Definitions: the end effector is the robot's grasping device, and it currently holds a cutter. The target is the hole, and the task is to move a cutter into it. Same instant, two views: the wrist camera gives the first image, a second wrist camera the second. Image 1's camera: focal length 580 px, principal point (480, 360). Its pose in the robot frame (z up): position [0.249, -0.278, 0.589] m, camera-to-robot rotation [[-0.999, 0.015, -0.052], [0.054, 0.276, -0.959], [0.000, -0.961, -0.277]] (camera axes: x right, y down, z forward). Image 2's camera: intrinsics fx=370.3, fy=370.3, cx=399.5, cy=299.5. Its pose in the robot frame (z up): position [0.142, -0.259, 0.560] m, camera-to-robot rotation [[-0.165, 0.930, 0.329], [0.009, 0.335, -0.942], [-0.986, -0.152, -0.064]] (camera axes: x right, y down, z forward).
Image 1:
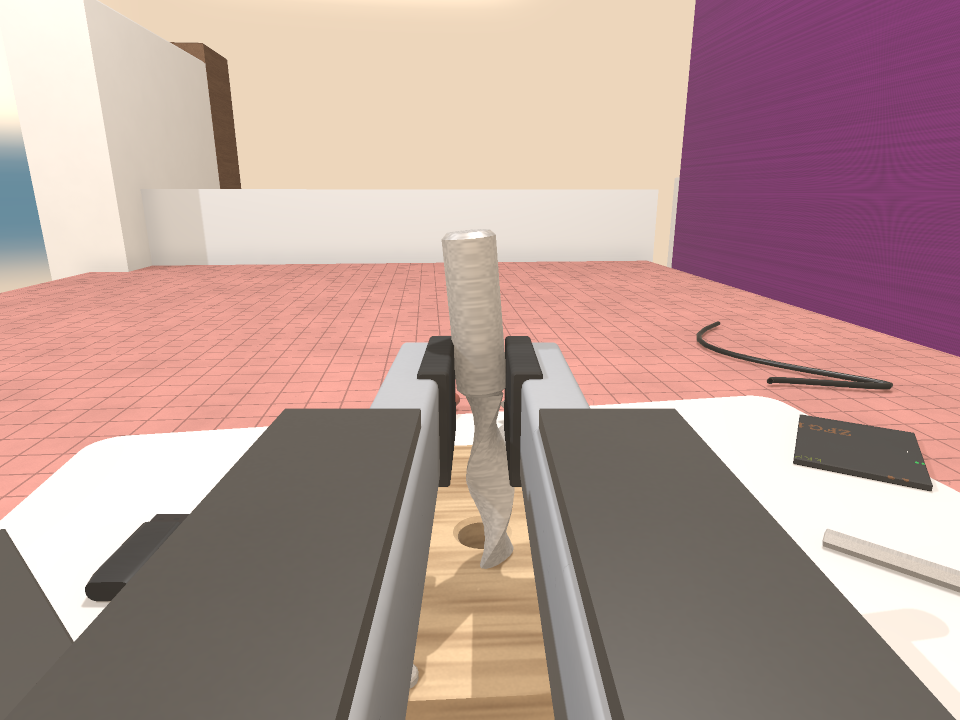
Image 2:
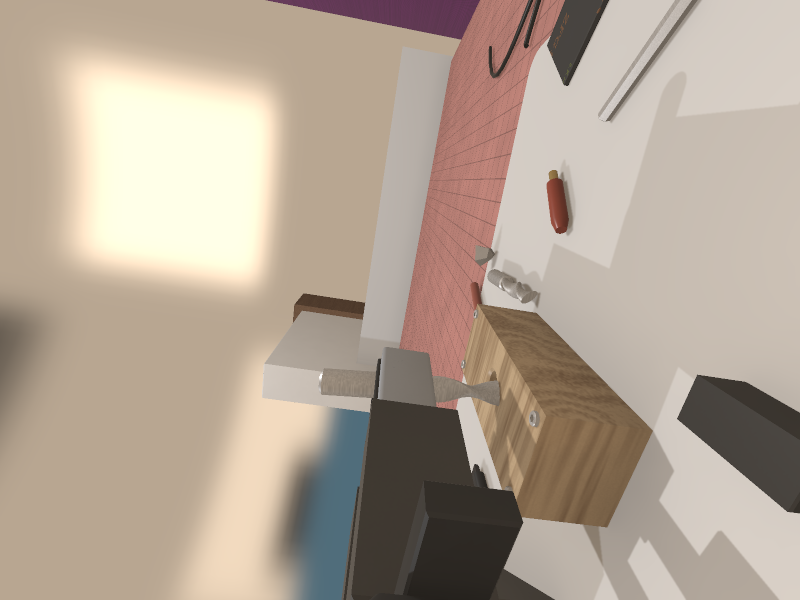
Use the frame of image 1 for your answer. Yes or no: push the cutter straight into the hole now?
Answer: No. Swing the cutter's rear end 5° right, pivoting on its leading end. Shift the cutter 4.1 mm left and 12.8 mm away from the camera. Then slide it straight in.
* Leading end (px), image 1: (497, 556)
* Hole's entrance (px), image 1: (482, 531)
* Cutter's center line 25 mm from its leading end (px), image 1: (489, 473)
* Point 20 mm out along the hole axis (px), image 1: (482, 469)
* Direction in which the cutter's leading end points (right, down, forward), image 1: [0.08, 0.96, 0.28]
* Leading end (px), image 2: (497, 393)
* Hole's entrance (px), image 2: (490, 384)
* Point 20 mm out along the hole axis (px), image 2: (453, 378)
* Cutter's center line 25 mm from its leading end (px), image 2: (447, 389)
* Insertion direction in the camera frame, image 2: [0.99, 0.15, 0.06]
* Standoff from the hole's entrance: 0.6 mm
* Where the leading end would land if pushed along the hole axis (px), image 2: (498, 393)
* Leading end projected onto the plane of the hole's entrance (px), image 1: (497, 558)
